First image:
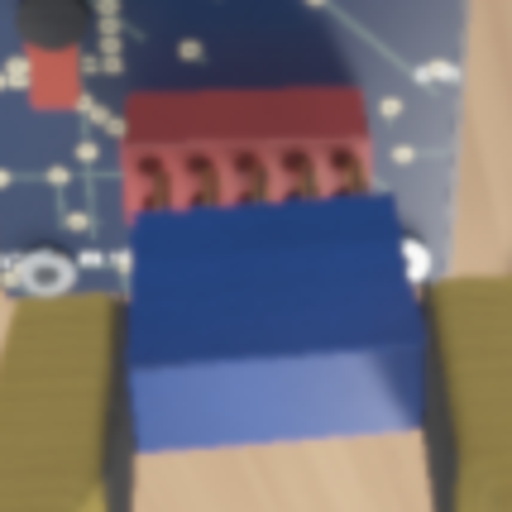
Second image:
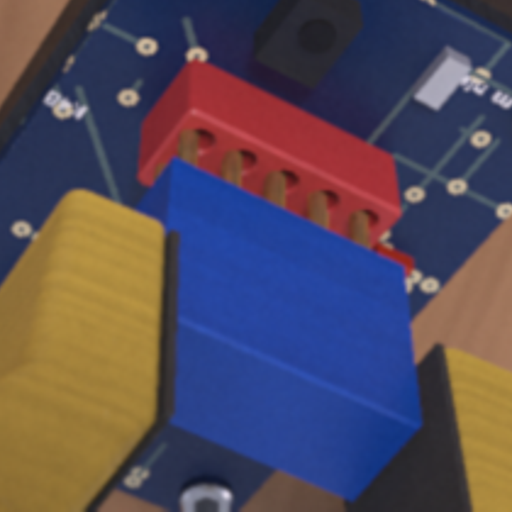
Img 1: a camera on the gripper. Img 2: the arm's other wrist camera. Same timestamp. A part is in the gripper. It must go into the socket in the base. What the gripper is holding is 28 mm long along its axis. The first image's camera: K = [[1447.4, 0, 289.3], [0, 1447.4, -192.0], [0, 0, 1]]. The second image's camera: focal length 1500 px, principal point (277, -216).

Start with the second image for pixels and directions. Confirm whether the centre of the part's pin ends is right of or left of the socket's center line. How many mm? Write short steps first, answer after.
Leading end at (262, 194), socket at (271, 198)
Gap along the axis ≈ 0.5 mm
Pushed straight in, it lands at (262, 191)
Its miss has a component of 8.7 px left
Scale that way ≈ 9.62 px/mm
Offset = 8.7 / 9.62 = 0.9 mm
=> left, 0.9 mm
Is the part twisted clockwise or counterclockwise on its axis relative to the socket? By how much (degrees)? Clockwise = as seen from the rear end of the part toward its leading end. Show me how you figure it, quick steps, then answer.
Across its leading end, its midline runs from (168, 150) to (352, 237)
Matched to the socket, that would run from (170, 148) to (351, 239)
So it's rolled about 2° counterclockwise
=> counterclockwise, 2°
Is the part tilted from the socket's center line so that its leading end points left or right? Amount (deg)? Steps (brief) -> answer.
Leading end at (262, 194)
20 mm back along its center line: (260, 342)
If it were straight, that would be at (266, 345)
The difference has a component of 5.8 px left
At about 10.93 px/mm, that's 5.8 / 10.93 = 0.5 mm
Its rear end leans asin(0.5 / 20) = 1° that way, so its leading end points right
=> right, 1°
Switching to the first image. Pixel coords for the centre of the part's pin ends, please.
(260, 189)
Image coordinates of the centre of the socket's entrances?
(247, 183)
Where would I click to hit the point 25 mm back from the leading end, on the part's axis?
(277, 376)
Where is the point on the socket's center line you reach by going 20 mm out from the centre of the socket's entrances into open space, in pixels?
(252, 328)
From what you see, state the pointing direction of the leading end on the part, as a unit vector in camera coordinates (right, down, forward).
[-0.08, -0.45, 0.89]
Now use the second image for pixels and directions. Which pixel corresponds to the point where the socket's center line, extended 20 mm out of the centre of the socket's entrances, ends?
(276, 348)
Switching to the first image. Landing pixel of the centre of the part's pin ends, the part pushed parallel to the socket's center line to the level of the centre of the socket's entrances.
(259, 185)
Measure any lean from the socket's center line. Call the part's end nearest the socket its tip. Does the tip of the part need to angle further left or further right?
Further right
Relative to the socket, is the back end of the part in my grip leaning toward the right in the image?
Yes
